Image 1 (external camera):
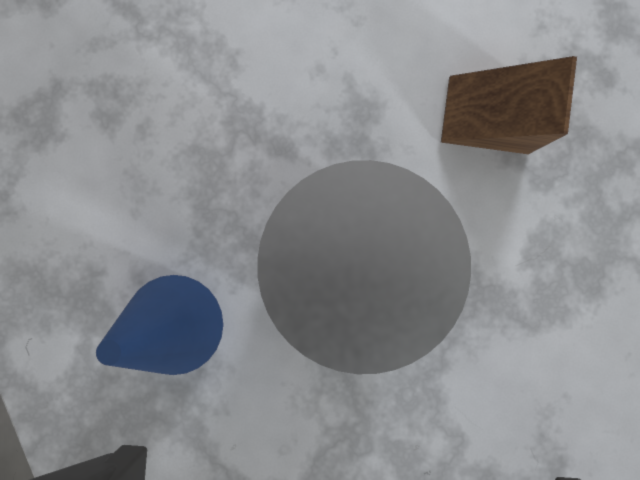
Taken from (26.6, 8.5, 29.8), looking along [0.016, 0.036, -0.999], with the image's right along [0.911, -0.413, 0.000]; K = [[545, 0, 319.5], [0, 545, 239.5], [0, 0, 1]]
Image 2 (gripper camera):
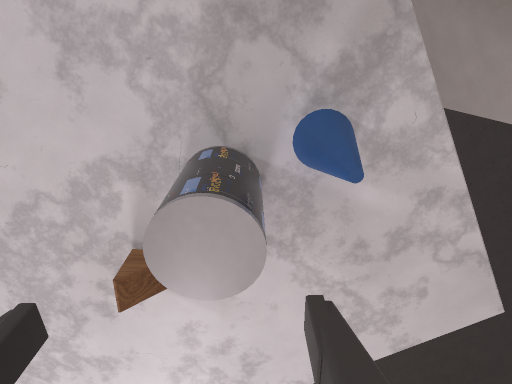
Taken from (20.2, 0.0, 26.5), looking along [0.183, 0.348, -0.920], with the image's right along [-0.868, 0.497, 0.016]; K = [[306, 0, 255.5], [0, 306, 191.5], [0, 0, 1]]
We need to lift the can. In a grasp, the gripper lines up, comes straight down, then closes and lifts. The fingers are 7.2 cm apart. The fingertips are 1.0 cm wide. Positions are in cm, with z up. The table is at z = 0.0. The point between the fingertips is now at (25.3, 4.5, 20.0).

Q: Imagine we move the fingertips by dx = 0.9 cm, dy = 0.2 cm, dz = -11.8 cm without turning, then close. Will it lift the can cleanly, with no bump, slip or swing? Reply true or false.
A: false

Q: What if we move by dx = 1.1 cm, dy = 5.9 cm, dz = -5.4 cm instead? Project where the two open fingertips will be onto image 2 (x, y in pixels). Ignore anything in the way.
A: (177, 320) and (318, 316)
